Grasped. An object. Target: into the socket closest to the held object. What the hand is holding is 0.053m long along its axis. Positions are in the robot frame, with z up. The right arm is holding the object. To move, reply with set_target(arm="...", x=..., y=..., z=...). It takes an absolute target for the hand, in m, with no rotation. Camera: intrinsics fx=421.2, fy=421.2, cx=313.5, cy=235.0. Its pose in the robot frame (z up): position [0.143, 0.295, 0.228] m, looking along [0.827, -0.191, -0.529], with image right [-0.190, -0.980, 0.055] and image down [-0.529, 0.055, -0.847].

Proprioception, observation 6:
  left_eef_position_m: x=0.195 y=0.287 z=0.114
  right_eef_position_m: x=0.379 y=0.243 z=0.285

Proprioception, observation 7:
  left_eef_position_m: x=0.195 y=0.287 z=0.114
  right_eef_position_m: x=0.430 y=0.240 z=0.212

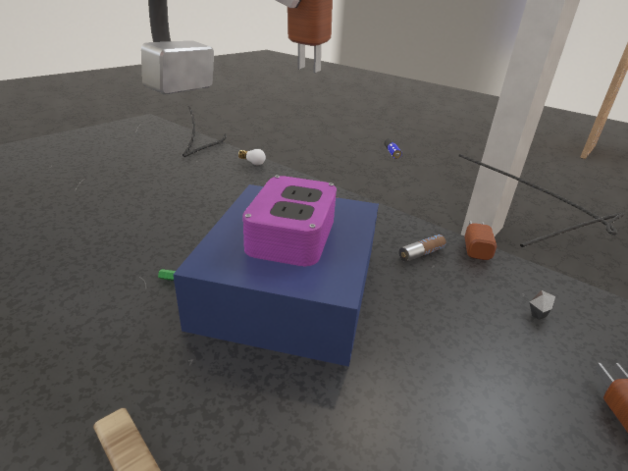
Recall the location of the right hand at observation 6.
x=0.379 y=0.243 z=0.285
